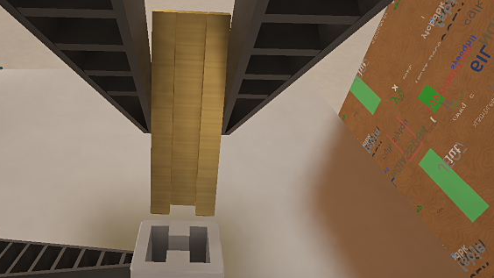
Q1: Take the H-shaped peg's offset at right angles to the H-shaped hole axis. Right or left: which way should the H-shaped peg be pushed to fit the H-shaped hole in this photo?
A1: It should be pushed to the left.

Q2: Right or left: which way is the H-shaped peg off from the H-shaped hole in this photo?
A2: It's off to the right.

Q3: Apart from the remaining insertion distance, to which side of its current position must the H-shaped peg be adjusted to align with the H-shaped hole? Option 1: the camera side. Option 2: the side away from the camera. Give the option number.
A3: 1

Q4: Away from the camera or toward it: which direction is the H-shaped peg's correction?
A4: Toward the camera.

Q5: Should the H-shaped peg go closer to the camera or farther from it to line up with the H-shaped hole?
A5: Closer
